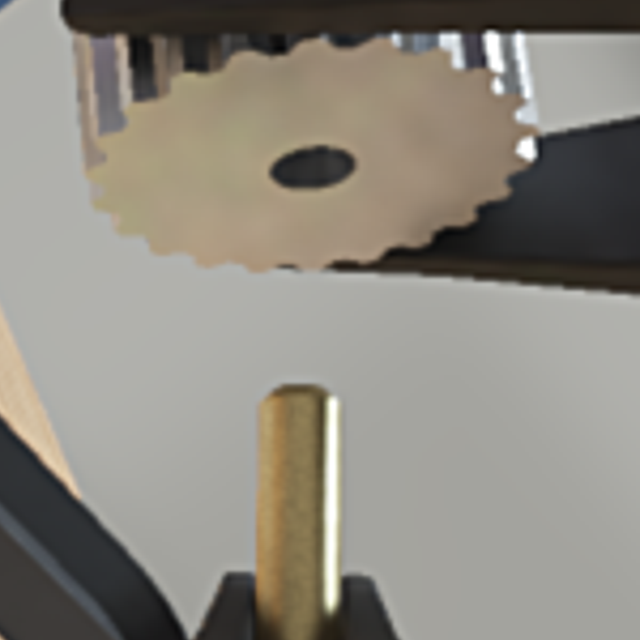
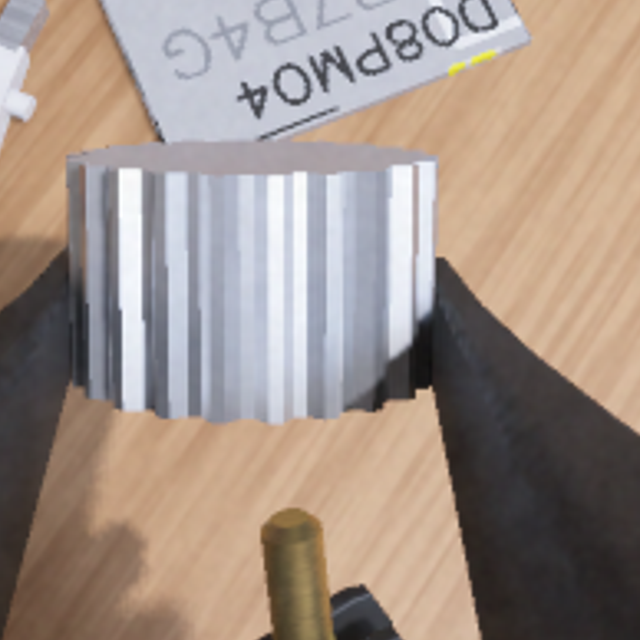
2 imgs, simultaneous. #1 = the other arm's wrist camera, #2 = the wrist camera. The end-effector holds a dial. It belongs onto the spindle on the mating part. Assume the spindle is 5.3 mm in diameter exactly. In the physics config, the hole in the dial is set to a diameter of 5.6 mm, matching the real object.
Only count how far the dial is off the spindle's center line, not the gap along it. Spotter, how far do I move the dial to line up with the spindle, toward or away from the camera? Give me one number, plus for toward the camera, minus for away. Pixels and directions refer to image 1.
-1.8 mm
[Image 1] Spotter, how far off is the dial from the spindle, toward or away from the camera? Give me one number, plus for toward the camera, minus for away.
+1.8 mm
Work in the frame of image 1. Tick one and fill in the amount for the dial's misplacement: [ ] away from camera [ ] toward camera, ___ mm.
Toward camera, 1.8 mm
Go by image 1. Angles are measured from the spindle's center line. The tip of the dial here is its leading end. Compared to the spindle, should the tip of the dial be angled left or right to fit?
Left.
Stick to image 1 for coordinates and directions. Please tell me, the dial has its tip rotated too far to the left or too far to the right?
Too far to the right.
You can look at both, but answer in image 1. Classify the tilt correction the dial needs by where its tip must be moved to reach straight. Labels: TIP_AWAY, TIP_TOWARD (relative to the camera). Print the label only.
TIP_AWAY
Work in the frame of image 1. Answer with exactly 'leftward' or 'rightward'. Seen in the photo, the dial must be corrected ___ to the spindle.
leftward
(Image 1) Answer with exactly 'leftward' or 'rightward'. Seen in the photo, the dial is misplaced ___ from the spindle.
rightward
